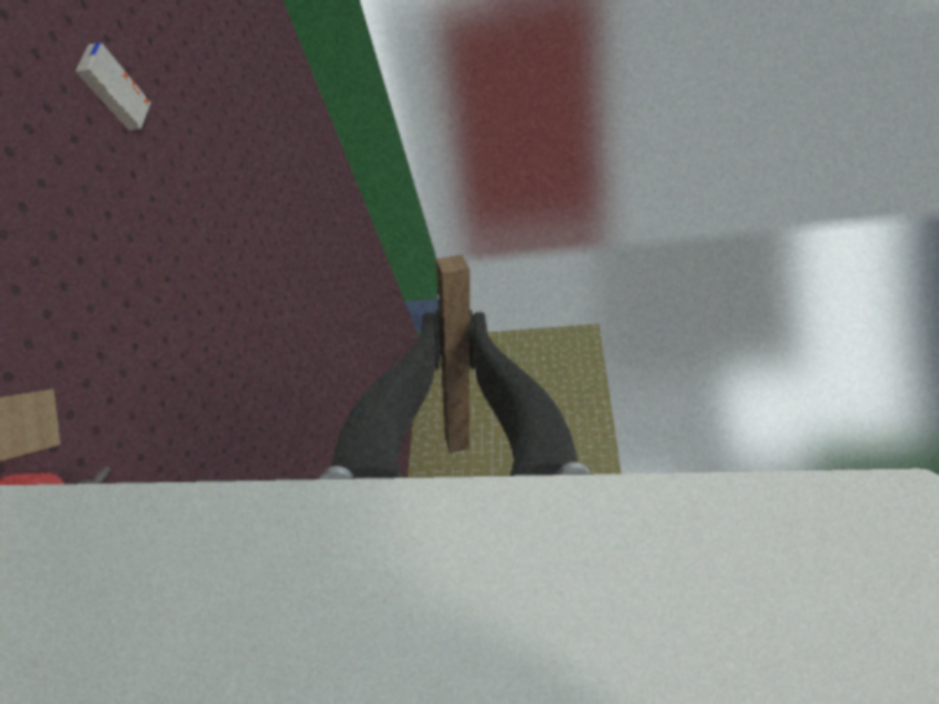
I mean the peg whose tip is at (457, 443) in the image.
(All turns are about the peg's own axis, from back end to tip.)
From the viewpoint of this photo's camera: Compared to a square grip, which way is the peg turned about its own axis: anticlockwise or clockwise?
anticlockwise
